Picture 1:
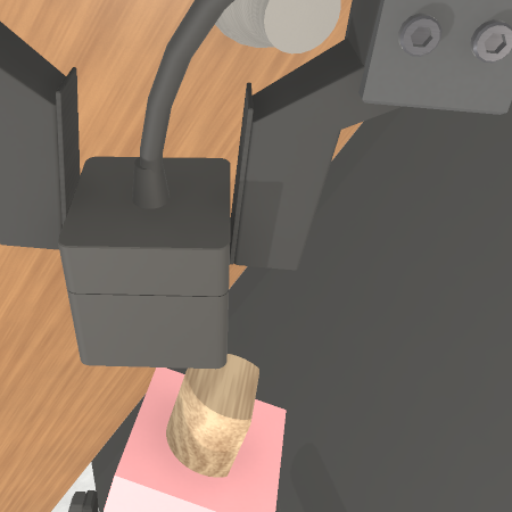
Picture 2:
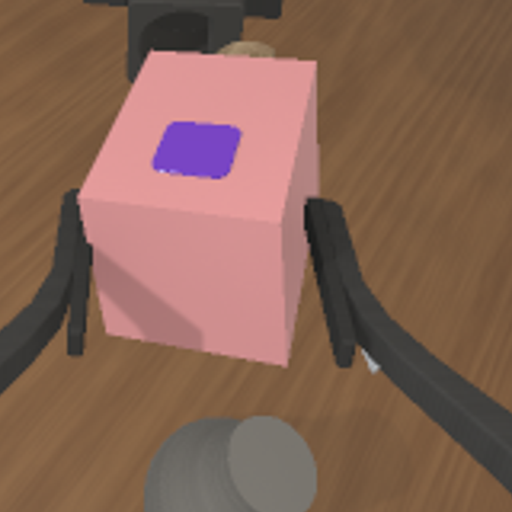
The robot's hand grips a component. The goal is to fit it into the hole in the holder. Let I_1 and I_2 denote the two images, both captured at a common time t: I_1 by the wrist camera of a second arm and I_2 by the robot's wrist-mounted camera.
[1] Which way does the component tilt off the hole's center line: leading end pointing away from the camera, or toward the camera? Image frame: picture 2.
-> Away

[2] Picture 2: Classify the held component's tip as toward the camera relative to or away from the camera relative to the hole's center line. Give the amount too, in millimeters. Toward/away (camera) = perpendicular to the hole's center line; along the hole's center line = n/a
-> Toward, 3 mm

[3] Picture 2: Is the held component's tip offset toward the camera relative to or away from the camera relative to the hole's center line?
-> Toward

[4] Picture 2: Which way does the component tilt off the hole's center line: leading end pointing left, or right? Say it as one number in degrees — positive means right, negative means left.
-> 14.4

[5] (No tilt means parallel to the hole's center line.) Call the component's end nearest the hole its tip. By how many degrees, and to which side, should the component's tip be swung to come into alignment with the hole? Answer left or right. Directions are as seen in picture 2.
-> 14.4 degrees, left

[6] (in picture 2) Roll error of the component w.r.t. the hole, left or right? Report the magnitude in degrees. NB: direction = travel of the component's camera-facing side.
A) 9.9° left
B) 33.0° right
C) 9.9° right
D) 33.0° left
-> A

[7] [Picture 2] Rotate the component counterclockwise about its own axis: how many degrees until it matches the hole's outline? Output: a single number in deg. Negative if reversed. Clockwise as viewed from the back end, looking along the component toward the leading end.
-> -9.9
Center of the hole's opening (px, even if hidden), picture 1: [159, 315]
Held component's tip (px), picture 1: [231, 384]
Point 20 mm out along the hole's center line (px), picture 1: [164, 391]
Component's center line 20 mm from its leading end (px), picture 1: [201, 458]
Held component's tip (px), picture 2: [251, 75]
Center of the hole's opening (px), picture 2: [183, 46]
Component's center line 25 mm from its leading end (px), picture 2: [223, 162]
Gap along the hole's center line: 12 mm
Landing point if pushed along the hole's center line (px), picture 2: [247, 32]
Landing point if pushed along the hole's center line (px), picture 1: [233, 336]

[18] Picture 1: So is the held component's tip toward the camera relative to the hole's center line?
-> Yes

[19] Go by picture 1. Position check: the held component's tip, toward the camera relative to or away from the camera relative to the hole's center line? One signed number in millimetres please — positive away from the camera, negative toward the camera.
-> -5
